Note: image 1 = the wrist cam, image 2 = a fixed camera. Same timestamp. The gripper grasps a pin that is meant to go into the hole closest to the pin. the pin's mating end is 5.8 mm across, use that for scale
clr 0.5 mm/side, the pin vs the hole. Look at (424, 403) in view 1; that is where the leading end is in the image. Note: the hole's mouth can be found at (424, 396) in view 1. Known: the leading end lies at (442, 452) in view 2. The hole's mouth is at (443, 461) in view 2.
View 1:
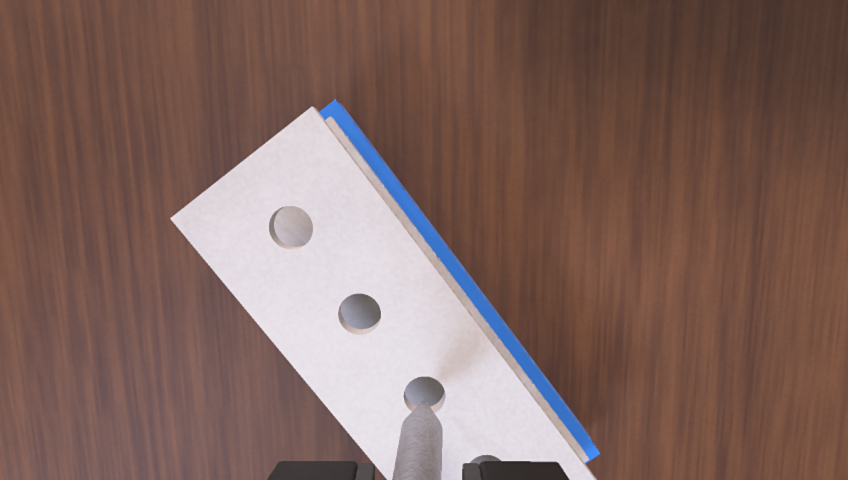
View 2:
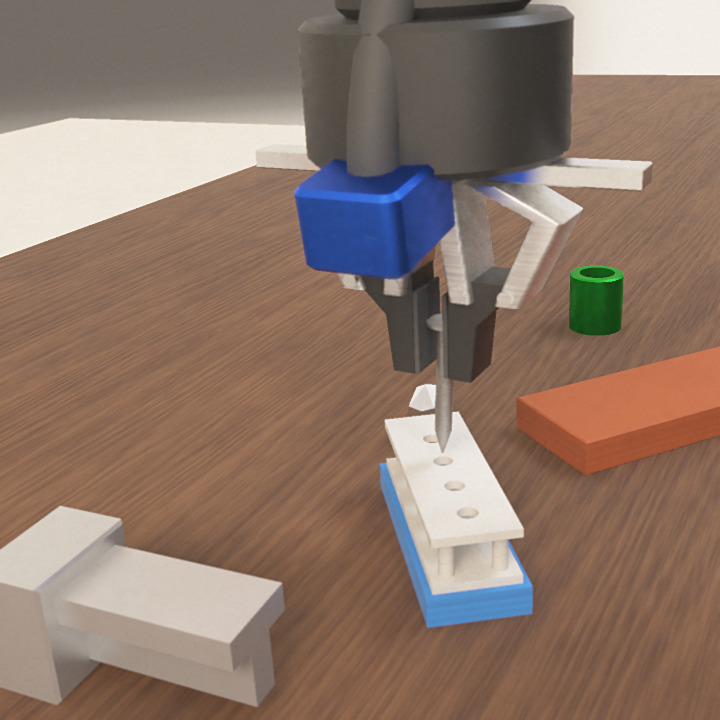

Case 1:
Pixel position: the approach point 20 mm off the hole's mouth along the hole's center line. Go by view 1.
(425, 464)
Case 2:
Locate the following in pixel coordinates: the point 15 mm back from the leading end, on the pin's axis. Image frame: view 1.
(419, 454)
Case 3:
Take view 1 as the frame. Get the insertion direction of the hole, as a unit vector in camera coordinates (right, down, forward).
[-0.01, -0.17, 0.99]
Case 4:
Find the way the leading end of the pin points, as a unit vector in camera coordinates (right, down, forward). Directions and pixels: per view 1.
[0.05, -0.17, 0.98]
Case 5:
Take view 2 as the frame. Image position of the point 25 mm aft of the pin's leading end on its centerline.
(444, 384)
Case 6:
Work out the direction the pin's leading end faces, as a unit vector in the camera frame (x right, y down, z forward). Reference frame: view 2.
[0.01, 0.92, 0.40]
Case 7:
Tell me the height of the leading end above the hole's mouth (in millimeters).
3 mm
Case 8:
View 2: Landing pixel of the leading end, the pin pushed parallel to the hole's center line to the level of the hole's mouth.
(442, 461)
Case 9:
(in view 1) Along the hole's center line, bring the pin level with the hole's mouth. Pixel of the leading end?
(424, 393)
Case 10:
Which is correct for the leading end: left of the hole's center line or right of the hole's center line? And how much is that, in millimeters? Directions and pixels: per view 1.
0 mm
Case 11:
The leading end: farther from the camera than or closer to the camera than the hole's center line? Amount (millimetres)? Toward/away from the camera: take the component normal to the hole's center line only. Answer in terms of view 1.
0 mm
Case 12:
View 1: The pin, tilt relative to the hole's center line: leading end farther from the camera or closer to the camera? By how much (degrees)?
0.0 degrees
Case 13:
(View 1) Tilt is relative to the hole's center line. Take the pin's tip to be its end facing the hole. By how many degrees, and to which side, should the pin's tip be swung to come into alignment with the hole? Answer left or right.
3.0 degrees, left
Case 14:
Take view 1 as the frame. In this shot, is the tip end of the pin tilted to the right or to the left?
It's tilted to the right.
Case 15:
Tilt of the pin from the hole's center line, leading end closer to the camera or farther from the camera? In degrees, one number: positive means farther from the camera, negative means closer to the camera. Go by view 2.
1.2
